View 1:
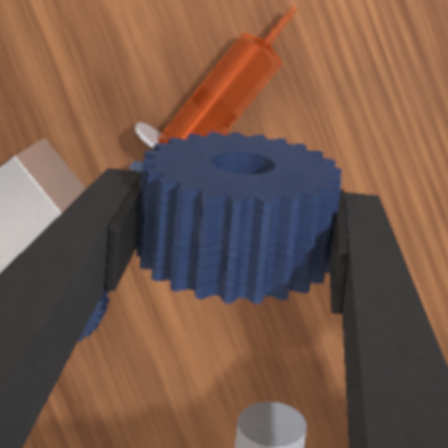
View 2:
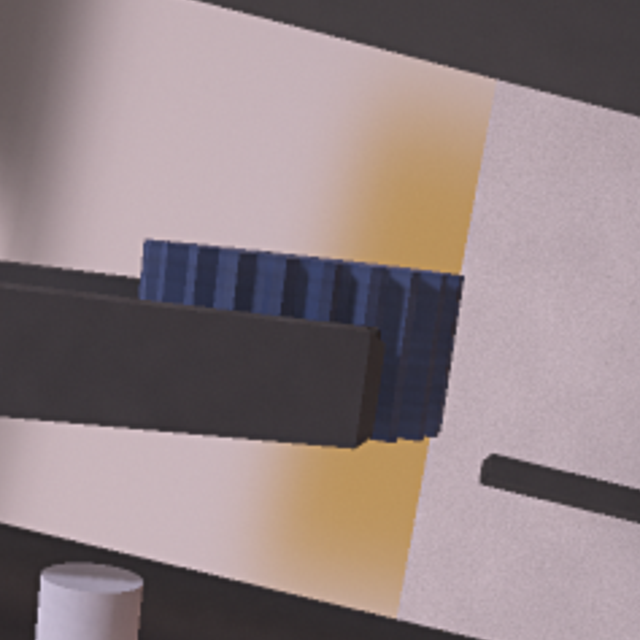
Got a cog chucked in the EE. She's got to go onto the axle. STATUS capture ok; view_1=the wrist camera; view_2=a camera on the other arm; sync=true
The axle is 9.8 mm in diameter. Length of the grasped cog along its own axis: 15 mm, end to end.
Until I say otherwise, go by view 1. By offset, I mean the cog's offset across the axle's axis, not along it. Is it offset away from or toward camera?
Away
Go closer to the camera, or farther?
Closer.
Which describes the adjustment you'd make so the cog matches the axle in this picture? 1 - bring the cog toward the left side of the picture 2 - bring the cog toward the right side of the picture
2
